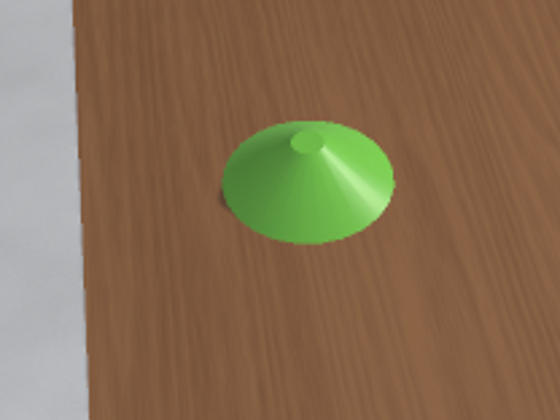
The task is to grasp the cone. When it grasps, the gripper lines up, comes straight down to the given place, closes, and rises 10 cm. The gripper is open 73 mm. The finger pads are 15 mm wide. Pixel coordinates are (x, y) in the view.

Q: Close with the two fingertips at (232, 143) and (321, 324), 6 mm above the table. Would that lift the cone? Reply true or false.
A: false
